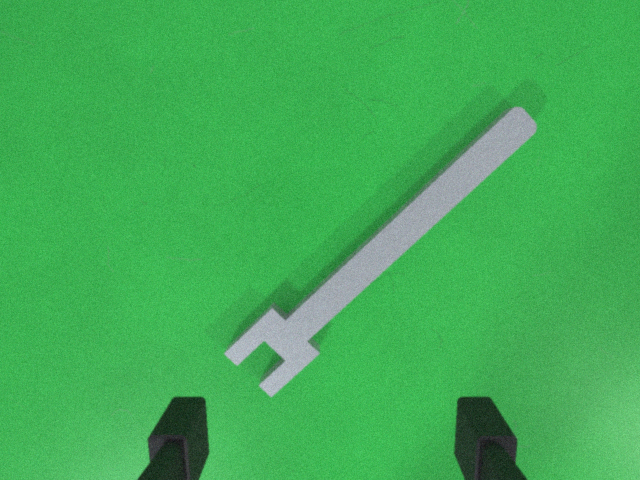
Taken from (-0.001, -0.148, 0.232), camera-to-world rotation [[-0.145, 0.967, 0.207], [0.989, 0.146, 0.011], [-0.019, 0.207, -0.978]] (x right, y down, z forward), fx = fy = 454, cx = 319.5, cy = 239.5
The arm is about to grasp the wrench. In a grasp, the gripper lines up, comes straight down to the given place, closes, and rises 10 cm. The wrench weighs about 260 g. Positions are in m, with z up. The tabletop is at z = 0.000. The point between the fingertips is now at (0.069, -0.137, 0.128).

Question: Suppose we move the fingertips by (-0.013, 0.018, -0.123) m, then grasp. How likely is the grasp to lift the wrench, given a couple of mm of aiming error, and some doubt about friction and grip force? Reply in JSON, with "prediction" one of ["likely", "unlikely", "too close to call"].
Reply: {"prediction": "likely"}
